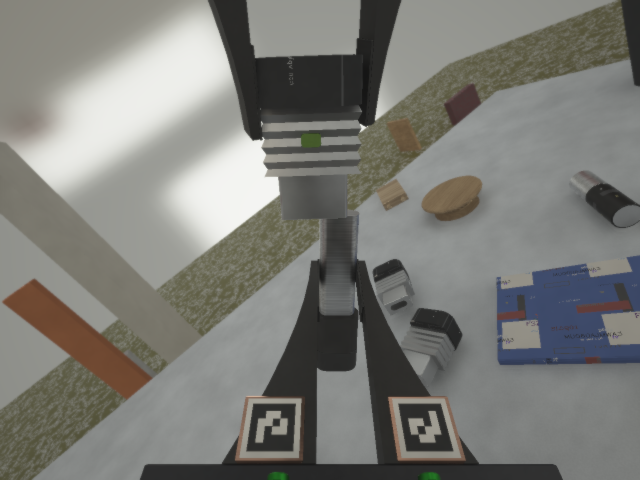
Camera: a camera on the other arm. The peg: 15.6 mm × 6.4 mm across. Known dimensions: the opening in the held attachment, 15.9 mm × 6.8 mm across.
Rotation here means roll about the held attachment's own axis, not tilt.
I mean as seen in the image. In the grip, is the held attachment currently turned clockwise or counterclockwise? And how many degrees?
Clockwise, 22°

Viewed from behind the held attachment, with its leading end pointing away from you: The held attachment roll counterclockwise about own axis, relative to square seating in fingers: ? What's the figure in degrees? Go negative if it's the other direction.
-22

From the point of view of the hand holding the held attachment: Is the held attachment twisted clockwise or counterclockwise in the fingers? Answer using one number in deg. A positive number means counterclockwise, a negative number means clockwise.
-22

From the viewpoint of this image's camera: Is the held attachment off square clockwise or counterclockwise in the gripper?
Clockwise

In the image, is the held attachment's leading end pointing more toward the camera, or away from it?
Away
